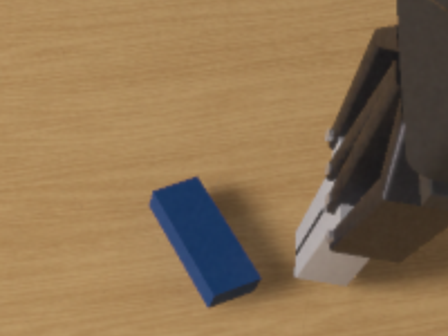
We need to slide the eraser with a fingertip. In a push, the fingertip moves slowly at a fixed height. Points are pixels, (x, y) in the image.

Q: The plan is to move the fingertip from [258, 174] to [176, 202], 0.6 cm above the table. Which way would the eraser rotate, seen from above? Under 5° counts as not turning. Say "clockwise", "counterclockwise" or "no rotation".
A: counterclockwise

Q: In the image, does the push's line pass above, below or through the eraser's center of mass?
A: Above it

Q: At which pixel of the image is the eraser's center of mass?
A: [202, 240]
